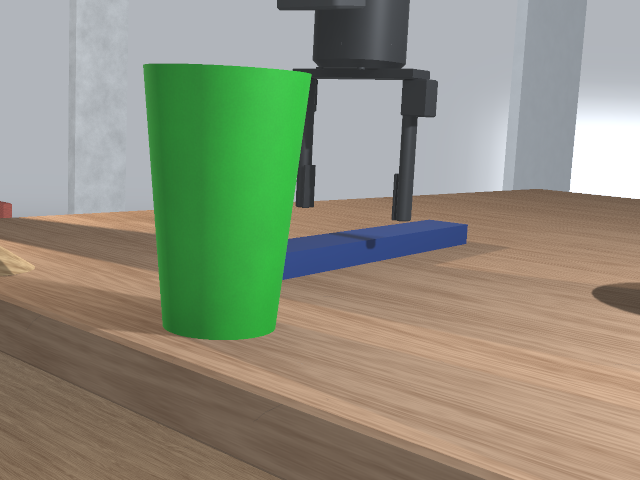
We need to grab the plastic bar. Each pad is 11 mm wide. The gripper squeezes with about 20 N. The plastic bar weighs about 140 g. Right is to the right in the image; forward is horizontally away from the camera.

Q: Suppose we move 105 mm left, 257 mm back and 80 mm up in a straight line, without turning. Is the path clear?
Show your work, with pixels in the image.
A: Path of the gripper's tip: [350, 213] to [104, 61]
Height above the table: 32 mm to 112 mm
After 171 mm, a finger hits the cup at [295, 86].
Answer: No.
